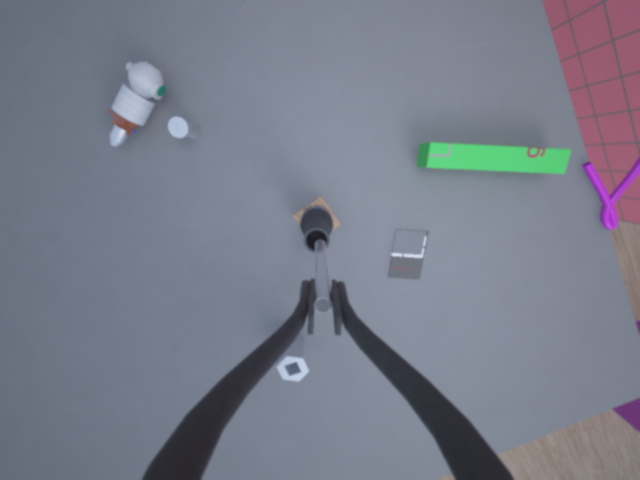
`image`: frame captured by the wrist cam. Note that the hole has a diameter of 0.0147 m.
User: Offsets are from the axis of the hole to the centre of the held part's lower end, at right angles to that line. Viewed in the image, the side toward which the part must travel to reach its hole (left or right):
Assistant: Left

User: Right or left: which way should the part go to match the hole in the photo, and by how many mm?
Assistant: Left, 2.4 mm

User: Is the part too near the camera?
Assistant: No

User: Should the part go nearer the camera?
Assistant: Yes

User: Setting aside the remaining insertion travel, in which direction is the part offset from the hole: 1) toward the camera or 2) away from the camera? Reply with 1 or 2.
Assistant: 2
